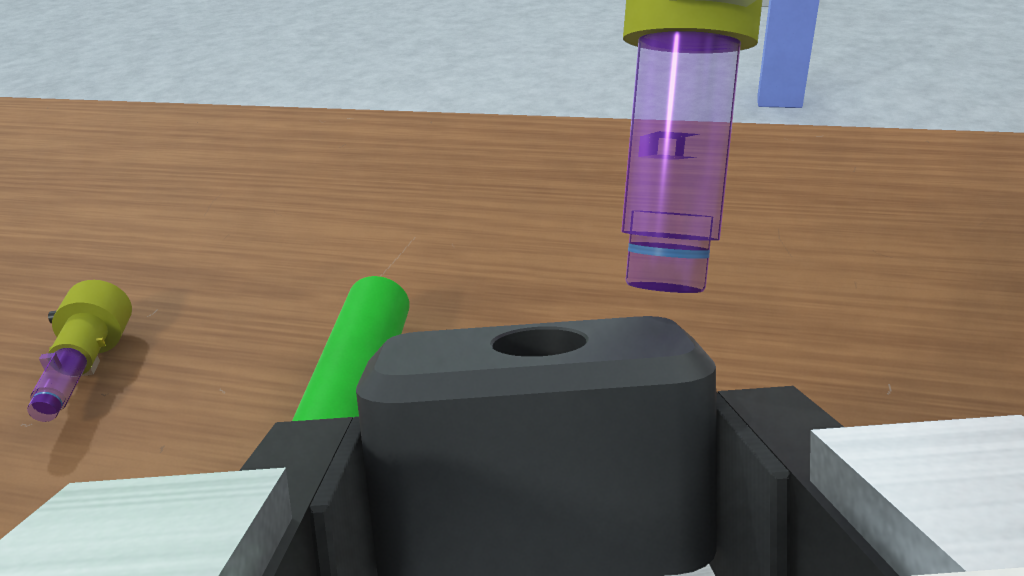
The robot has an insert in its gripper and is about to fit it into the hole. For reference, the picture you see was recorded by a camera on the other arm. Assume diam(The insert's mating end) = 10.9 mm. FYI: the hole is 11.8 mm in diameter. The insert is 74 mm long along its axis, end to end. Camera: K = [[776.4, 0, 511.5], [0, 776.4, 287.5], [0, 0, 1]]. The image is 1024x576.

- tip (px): (664, 287)
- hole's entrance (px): (539, 340)
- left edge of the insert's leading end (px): (627, 284)
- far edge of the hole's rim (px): (542, 327)
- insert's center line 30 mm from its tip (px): (687, 62)
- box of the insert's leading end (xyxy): [627, 281, 703, 293]
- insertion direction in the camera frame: [0.06, 0.97, 0.23]
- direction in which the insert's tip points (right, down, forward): [-0.07, 0.99, 0.13]
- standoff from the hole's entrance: 3.3 mm
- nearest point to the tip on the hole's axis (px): (537, 315)
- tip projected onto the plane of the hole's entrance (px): (665, 310)
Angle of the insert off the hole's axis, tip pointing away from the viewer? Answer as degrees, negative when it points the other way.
-6.6
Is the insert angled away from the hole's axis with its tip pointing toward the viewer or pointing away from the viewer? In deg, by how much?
toward, 6.6 degrees
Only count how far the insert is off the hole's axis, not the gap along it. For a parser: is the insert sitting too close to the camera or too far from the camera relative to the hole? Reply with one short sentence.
It is too far from the camera.
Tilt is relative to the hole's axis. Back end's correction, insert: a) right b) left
b
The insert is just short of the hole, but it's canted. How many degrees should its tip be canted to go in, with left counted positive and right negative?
-7.0°
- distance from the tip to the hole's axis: 20.7 mm
